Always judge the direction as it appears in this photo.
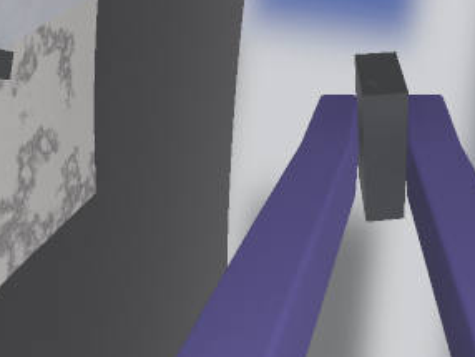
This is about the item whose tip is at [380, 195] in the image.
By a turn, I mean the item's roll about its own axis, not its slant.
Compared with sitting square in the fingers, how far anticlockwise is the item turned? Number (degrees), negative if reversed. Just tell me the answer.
8
